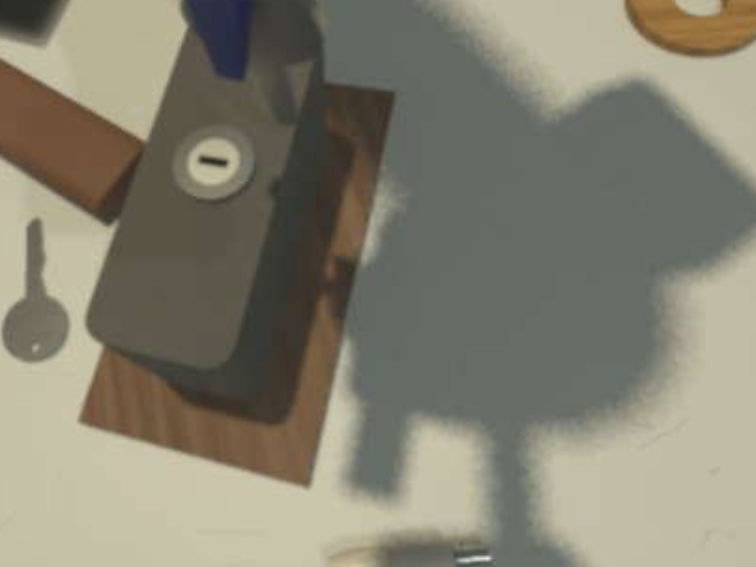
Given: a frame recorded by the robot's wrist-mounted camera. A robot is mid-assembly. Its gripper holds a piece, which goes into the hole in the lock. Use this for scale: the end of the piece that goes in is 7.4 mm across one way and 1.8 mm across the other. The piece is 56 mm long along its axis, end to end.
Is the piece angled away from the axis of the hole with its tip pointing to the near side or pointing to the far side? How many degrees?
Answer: far side, 10.1 deg

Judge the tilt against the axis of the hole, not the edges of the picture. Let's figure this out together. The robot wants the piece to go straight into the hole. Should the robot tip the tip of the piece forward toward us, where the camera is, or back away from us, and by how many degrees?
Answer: Forward toward us, 10.1 degrees.

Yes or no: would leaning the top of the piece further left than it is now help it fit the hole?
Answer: no

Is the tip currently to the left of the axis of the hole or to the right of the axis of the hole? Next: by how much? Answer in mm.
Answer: right, 20 mm

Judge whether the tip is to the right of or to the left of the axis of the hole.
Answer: right
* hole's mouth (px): [213, 161]
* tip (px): [284, 121]
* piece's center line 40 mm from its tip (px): [257, 33]
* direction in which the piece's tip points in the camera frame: [0.17, 0.14, 0.98]
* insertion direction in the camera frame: [0.13, 0.32, 0.94]

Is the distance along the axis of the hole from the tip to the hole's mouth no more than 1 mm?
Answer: no
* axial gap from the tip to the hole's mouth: 10 mm
